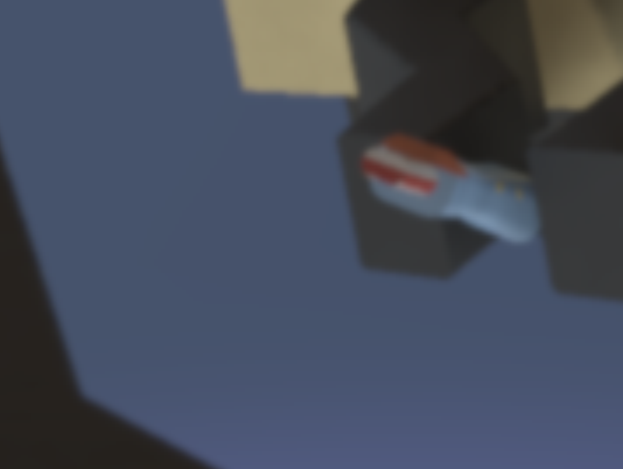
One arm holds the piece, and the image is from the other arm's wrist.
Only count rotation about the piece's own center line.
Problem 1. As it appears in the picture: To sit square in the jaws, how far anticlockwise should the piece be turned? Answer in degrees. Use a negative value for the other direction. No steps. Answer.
15

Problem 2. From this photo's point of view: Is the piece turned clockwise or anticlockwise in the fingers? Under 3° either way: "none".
Clockwise
